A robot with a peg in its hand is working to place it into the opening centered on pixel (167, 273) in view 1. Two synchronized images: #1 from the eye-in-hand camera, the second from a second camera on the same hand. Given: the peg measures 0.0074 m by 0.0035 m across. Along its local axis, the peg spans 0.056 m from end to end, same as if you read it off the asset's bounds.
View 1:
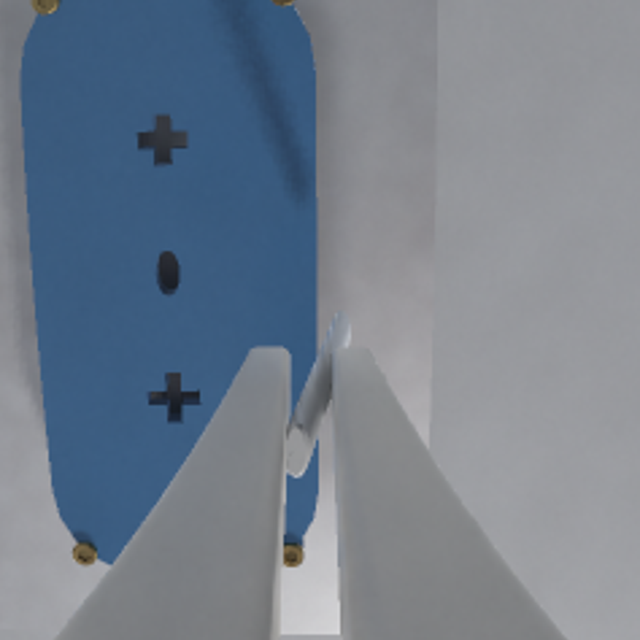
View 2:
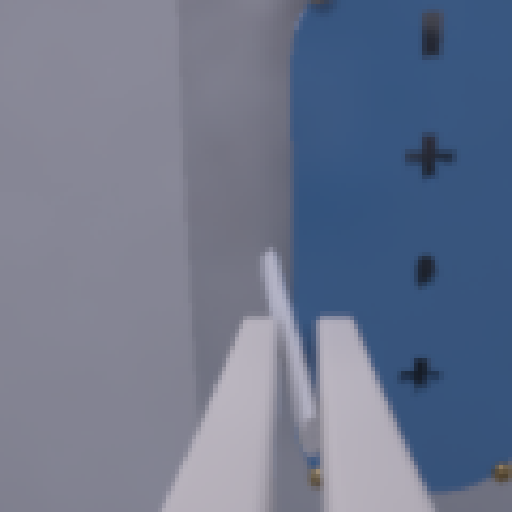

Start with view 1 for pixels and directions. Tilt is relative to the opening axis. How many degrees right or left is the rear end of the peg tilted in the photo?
8° left.

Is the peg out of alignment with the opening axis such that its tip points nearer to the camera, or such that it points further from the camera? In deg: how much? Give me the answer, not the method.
further, 1°

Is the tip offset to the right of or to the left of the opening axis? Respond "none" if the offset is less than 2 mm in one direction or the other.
right

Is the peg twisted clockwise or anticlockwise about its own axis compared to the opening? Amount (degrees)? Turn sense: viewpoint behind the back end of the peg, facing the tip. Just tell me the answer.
0°
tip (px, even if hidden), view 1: (341, 330)
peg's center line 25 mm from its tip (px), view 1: (324, 375)
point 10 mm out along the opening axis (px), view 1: (160, 287)
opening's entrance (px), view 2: (425, 273)
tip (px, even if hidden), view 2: (270, 266)
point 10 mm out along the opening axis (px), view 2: (432, 293)
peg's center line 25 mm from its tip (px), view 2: (285, 329)
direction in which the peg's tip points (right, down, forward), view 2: [-0.13, -0.33, 0.94]
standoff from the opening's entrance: 12.8 mm
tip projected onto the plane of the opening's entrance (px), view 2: (272, 241)
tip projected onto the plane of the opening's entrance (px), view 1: (339, 310)

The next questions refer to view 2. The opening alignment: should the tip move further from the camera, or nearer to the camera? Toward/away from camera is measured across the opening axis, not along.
further
